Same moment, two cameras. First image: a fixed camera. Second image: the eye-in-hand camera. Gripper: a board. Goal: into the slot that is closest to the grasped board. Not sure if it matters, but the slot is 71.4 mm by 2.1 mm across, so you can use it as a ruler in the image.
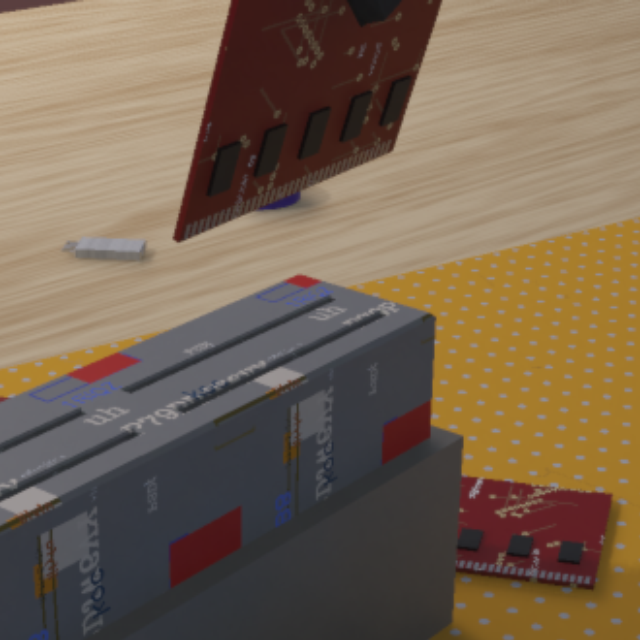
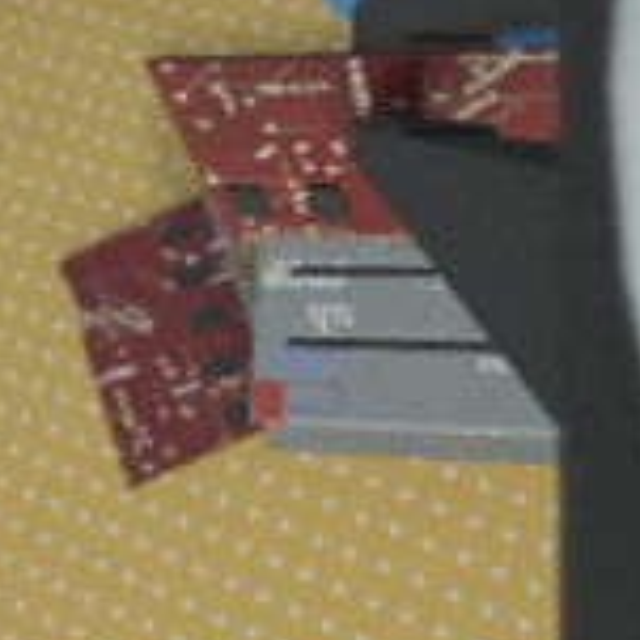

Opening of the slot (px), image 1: (289, 357)
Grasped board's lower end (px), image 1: (289, 193)
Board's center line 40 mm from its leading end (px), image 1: (339, 22)
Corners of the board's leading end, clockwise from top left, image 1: (177, 237), (383, 150), (388, 153), (183, 242)
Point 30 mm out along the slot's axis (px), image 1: (290, 227)
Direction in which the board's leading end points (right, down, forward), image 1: [-0.27, 0.71, 0.65]
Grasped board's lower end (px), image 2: (424, 241)
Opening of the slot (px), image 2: (454, 270)
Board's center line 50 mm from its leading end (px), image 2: (382, 73)
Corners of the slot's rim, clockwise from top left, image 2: (293, 264), (628, 266), (629, 276), (293, 274)
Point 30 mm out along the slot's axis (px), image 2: (430, 246)
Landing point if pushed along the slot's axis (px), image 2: (454, 271)
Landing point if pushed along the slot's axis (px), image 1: (288, 357)

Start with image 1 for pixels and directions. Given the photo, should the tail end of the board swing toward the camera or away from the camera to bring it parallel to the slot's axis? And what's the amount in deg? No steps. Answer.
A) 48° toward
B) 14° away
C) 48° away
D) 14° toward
B

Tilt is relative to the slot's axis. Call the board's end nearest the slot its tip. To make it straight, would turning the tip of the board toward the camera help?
Yes

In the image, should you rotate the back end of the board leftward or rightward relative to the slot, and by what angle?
Leftward, 14°

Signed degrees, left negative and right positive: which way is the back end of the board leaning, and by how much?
+14°
